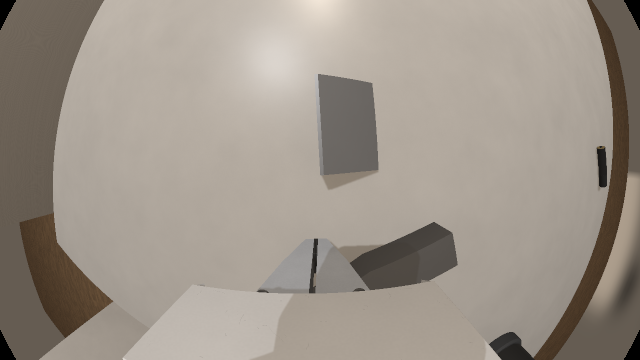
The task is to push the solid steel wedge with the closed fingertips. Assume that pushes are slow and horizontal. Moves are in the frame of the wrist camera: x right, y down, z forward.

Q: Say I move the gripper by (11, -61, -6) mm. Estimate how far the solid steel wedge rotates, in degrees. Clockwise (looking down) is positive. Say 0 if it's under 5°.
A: 0

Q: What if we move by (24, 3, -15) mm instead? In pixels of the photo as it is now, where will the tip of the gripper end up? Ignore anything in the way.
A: (354, 258)
